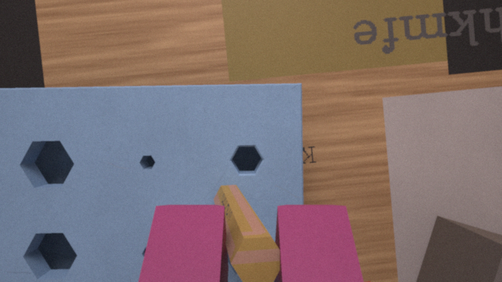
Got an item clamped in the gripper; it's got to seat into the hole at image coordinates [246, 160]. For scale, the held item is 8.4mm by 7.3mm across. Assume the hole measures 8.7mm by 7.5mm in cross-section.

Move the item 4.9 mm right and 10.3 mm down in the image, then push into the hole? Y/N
No. That move goes the wrong way. Swing the item's back end 7° left, pivoting on its tip. Shift the item 4.9 mm right and 10.3 mm up in the image. Then push it straight in.
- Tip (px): [228, 198]
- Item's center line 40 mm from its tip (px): [249, 242]
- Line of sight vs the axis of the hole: 5°
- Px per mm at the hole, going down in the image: 3.6
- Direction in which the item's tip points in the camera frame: [-0.14, -0.05, 0.99]
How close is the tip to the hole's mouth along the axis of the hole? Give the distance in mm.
Unclear from nearly end-on: probably 0 to 5 mm. A side view would help.
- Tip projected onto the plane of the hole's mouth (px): [229, 197]
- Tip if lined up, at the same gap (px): [246, 160]
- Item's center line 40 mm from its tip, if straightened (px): [220, 238]
